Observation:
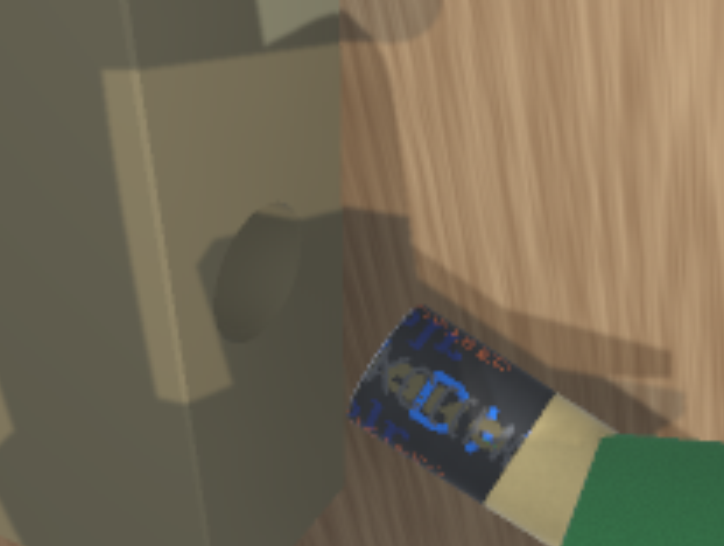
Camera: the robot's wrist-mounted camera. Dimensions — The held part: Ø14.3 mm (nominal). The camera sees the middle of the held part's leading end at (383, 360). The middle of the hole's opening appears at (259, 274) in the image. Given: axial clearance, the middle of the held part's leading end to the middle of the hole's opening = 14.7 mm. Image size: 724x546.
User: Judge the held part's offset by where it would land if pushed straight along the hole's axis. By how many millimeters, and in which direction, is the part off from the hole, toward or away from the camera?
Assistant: 1.1 mm away from the camera
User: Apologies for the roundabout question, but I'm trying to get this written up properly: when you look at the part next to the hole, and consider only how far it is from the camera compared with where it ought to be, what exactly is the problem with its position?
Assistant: It's too far from the camera
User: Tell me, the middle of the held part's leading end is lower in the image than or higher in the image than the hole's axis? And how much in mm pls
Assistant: 3.0 mm lower
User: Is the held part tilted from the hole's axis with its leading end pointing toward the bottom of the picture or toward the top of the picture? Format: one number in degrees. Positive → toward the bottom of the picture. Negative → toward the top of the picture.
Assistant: -10
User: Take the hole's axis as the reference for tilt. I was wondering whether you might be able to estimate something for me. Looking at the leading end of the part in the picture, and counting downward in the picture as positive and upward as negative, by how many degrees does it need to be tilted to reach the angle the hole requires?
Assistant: +10°
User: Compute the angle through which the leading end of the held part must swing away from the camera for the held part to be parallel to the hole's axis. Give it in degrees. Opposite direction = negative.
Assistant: 13
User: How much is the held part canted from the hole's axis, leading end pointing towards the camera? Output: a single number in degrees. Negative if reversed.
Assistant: 13
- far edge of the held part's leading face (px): (393, 361)
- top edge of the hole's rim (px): (288, 205)
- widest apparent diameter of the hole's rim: 149 px
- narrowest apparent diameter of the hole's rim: 74 px
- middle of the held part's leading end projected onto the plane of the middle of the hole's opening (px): (253, 303)
